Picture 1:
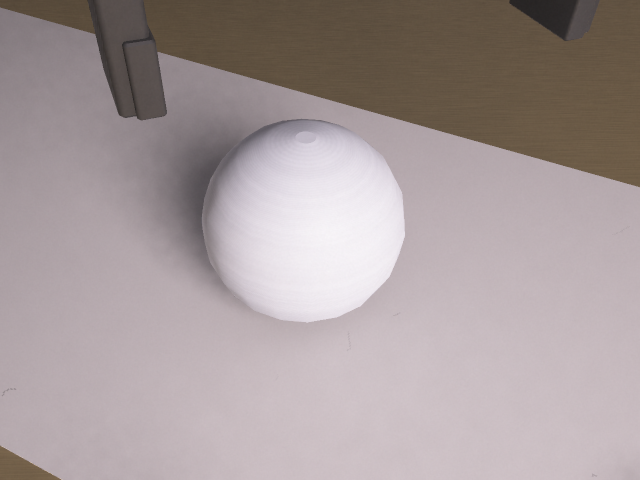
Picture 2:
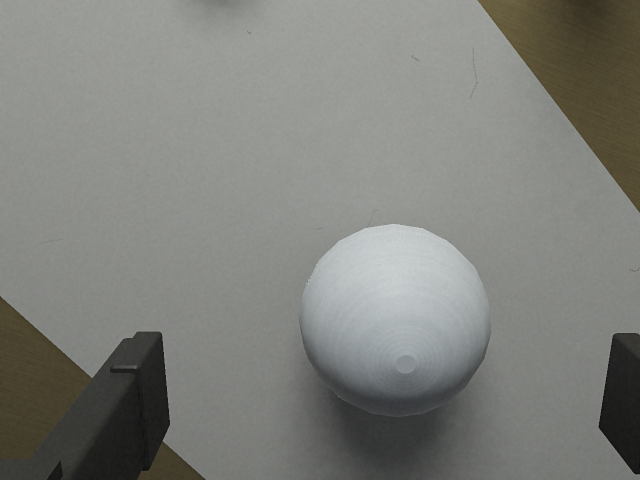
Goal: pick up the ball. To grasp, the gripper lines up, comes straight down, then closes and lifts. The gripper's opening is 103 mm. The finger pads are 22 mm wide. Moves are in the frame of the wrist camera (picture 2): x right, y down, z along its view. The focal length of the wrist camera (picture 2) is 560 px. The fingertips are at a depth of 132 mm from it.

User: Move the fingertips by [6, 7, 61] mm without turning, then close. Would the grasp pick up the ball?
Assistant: Yes

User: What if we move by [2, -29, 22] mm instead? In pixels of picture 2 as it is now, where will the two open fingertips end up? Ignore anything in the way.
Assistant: [195, 253] and [571, 254]

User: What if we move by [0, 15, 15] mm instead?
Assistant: [182, 421] and [574, 423]
